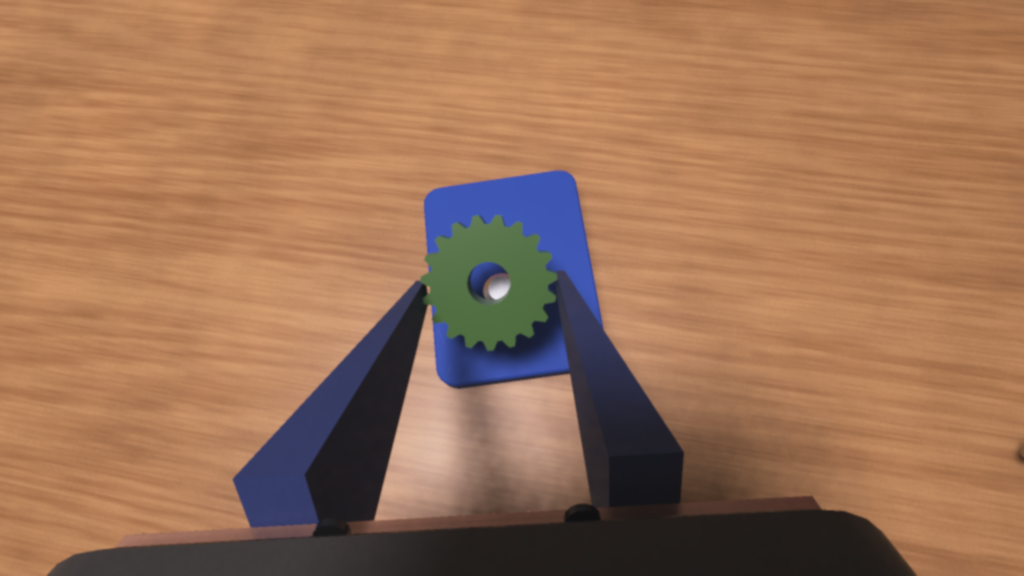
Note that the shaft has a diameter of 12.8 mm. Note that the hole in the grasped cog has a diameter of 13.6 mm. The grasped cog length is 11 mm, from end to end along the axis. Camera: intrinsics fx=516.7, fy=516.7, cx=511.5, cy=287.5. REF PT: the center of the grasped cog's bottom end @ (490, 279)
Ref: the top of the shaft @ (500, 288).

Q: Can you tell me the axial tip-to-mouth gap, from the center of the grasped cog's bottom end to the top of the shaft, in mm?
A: 9.6 mm
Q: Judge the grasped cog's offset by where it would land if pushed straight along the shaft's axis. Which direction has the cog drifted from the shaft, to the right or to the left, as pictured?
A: It has drifted to the left.
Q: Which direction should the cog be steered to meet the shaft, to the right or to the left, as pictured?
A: It should be steered to the right.
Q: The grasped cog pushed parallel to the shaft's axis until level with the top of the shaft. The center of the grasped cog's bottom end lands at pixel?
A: (493, 288)
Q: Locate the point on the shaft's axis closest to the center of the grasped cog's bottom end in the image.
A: (498, 279)
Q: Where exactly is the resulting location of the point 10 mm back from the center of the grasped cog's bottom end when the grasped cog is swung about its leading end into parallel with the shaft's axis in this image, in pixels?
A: (487, 269)
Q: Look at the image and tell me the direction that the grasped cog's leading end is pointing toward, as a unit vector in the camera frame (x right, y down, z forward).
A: [0.02, -0.12, 0.99]
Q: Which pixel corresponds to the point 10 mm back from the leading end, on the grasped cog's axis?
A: (488, 283)
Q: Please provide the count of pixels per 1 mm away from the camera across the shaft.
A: 2.7
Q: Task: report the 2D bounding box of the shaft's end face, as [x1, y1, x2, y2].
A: [488, 276, 513, 300]
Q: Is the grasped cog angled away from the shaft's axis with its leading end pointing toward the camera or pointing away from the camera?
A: away
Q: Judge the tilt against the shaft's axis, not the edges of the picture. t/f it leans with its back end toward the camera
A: true
